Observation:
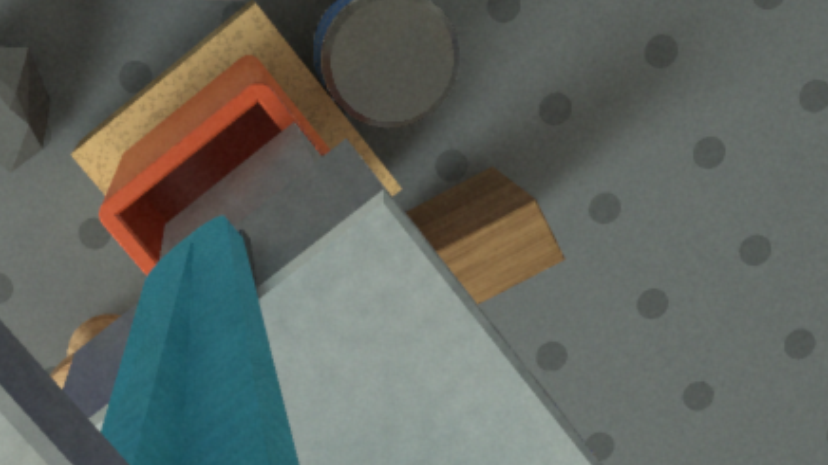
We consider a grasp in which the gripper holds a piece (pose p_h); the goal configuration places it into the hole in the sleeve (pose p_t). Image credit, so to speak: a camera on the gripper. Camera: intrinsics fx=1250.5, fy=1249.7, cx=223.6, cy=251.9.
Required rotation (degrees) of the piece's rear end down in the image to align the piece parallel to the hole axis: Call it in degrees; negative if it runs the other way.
0
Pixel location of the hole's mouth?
(244, 227)
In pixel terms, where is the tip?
(280, 235)
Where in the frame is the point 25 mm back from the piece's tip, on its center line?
(286, 260)
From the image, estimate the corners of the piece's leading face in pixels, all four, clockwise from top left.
(172, 224), (292, 128), (387, 246), (267, 337)
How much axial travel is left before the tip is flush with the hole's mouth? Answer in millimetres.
Hard to tell when looking along the axis: roughly 0 to 14 mm. A side view would settle it.
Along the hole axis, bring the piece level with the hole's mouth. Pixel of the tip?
(278, 230)
